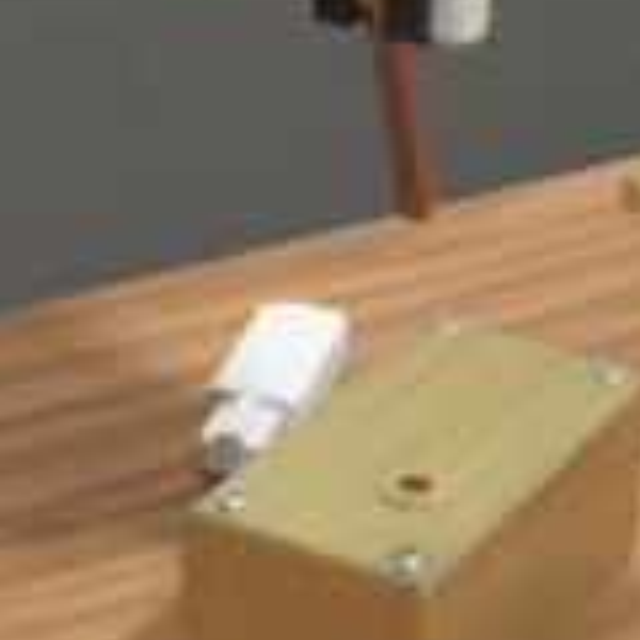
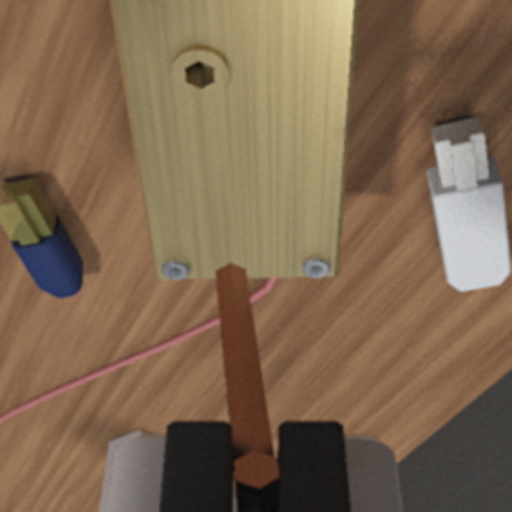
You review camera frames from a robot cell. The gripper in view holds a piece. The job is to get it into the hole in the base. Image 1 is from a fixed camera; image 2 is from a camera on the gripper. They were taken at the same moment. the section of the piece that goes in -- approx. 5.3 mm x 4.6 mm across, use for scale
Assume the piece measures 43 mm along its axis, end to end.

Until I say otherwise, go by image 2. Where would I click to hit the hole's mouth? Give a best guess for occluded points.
(199, 75)

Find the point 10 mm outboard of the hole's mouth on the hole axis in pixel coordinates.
(197, 107)

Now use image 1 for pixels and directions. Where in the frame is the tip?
(418, 214)

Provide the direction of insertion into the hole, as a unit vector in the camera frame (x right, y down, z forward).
[-0.01, 0.83, 0.55]

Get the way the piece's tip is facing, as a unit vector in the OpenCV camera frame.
[0.20, 0.74, 0.65]

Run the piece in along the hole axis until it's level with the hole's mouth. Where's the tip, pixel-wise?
(404, 453)

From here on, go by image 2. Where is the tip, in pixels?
(230, 275)

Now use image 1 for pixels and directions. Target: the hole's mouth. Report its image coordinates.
(414, 484)

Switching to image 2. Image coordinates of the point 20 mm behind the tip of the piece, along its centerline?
(241, 362)

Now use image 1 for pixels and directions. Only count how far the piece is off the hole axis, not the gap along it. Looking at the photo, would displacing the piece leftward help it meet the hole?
No

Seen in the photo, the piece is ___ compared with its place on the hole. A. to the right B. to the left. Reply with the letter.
B

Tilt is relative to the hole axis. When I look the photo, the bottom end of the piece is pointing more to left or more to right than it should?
right

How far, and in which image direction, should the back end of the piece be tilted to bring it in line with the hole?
11° to the right

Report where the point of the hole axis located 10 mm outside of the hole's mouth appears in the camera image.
(417, 429)

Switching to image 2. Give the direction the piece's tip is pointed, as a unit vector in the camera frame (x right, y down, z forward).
[-0.10, -0.51, 0.85]

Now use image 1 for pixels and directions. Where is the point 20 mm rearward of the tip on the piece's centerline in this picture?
(399, 104)

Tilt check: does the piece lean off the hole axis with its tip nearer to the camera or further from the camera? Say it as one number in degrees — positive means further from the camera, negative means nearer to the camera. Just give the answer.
+9

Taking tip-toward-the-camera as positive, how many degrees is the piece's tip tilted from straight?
-9 degrees

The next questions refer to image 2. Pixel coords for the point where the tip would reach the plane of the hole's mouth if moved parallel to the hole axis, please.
(235, 109)

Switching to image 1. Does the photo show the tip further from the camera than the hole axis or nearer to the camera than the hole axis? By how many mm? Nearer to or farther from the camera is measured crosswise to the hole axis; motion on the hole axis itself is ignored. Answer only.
further, 9.7 mm
